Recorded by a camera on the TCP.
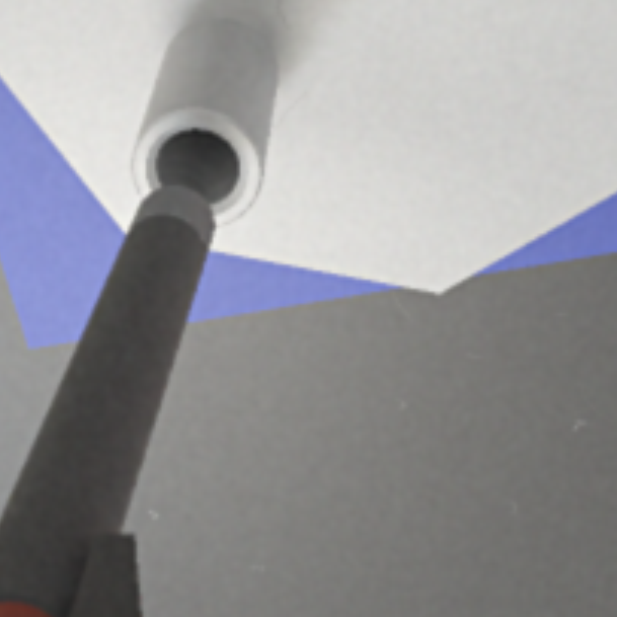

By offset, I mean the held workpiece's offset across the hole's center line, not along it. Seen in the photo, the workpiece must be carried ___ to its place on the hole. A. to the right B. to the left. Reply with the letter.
A
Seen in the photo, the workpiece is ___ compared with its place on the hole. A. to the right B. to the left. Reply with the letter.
B
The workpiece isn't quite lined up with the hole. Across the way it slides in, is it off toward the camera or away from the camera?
away
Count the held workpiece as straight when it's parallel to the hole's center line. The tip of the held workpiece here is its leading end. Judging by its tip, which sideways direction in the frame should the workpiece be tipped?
Left
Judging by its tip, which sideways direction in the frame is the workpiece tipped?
Right
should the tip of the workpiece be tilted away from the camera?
no
